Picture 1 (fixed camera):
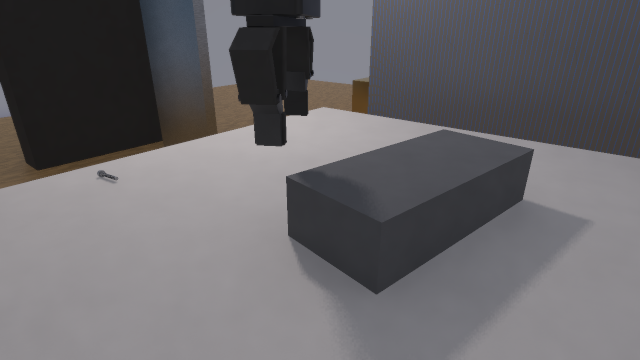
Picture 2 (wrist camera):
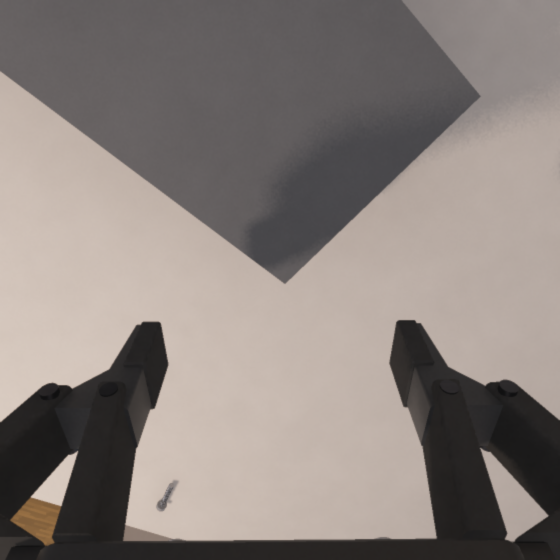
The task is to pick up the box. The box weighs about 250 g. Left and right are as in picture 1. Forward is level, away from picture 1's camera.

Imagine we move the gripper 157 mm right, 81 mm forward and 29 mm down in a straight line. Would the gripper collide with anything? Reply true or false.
false
